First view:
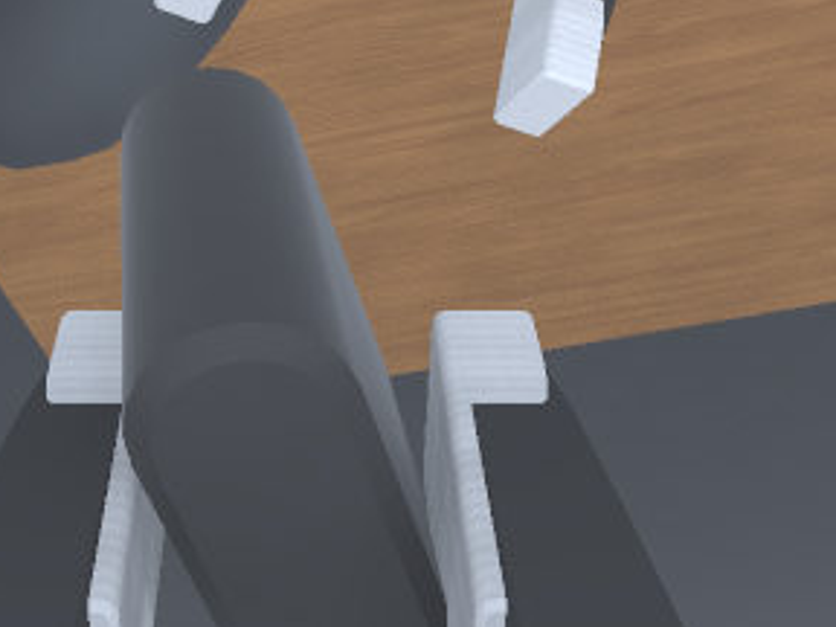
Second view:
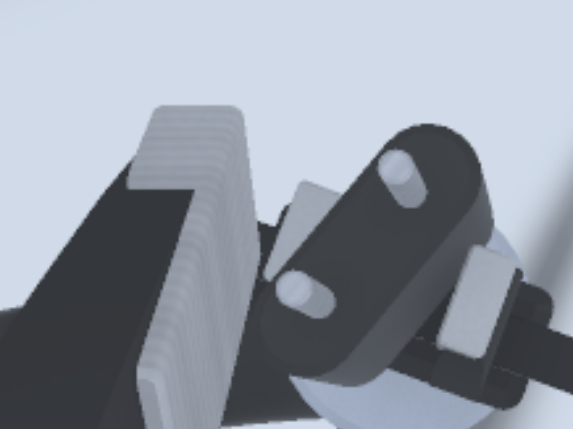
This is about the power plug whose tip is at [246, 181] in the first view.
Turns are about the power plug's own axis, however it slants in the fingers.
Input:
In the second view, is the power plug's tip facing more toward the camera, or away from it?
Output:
toward
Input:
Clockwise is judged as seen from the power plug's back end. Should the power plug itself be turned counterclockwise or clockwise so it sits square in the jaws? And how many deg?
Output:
clockwise, 19°
